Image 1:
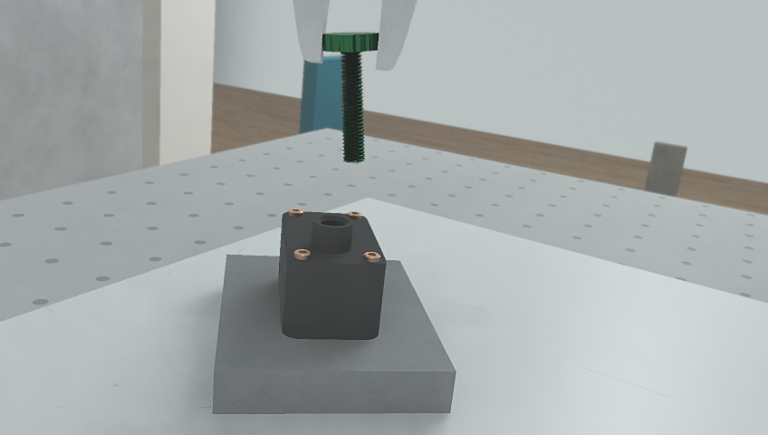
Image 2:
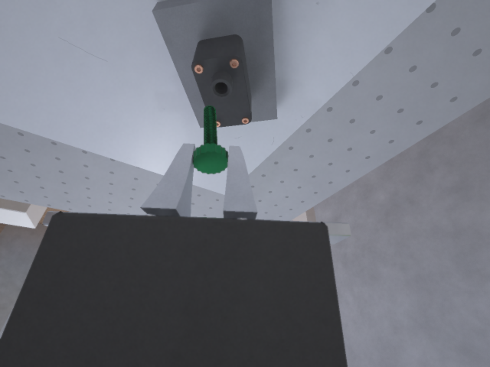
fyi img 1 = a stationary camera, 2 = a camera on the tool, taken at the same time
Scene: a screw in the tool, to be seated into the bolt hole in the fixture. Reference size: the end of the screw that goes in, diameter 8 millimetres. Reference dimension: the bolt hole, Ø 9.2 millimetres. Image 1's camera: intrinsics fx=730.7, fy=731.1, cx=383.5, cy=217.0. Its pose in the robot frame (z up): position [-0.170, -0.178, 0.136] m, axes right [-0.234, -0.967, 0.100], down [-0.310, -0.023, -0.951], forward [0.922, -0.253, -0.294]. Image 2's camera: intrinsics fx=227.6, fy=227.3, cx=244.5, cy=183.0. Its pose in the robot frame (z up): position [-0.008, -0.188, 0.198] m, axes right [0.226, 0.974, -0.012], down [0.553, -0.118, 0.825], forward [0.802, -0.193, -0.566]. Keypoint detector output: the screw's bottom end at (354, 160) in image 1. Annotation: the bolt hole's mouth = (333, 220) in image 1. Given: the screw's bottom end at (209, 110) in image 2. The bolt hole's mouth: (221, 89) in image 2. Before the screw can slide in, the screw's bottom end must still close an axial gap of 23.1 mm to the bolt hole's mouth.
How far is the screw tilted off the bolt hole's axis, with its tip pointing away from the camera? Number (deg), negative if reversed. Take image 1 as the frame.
-0.6
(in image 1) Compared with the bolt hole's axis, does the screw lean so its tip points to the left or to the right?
right
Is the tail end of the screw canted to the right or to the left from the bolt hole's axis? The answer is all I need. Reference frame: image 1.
left
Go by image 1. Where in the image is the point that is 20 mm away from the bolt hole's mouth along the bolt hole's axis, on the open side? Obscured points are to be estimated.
(337, 167)
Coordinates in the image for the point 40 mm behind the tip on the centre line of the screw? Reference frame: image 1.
(350, 44)
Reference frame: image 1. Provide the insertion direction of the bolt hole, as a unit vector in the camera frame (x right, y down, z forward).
[-0.10, 0.95, 0.29]
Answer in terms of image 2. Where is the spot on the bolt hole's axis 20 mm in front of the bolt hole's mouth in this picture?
(219, 107)
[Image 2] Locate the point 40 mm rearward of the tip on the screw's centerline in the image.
(210, 158)
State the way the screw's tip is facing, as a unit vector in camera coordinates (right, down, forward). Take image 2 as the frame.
[-0.10, -0.82, 0.56]
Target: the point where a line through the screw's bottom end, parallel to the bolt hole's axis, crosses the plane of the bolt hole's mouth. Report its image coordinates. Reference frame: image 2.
(213, 89)
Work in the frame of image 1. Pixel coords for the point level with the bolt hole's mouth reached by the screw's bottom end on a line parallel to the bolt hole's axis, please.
(348, 222)
